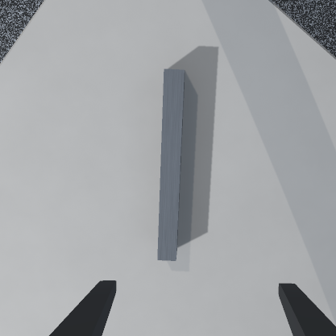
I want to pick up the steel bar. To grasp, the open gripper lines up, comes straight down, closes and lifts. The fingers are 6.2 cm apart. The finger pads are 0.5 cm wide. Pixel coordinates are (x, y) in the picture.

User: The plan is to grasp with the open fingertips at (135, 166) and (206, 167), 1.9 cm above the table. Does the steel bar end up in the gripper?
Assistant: Yes
